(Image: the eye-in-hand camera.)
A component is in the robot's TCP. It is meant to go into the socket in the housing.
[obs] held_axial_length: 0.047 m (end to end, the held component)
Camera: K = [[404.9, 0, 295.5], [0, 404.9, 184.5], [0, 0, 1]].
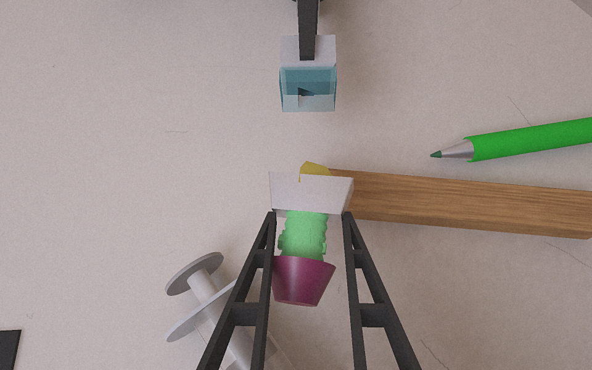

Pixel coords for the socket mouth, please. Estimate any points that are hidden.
(308, 97)
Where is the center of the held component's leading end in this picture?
(313, 165)
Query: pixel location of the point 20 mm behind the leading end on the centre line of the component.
(306, 220)
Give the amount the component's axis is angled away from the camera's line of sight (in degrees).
66
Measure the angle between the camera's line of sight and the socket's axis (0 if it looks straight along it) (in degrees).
54
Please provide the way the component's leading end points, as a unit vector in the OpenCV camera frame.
[0.14, -0.93, 0.35]
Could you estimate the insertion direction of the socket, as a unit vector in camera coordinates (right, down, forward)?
[0.01, -0.91, 0.41]
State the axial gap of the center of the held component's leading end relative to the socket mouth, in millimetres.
28.5
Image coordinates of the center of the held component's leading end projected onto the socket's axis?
(308, 164)
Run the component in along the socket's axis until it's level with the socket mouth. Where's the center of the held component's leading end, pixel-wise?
(313, 99)
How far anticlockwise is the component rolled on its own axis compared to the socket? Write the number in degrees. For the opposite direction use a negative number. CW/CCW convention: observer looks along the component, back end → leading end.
6
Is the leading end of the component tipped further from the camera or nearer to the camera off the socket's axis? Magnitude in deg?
3° nearer
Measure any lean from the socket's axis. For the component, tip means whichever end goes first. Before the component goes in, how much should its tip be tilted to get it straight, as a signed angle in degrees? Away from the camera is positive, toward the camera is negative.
+3°
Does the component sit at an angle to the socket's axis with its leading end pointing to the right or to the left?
Right
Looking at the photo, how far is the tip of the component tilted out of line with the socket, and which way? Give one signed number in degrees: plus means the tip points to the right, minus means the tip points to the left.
7°
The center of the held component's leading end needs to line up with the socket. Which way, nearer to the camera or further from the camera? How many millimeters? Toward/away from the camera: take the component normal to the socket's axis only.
0.8 mm nearer
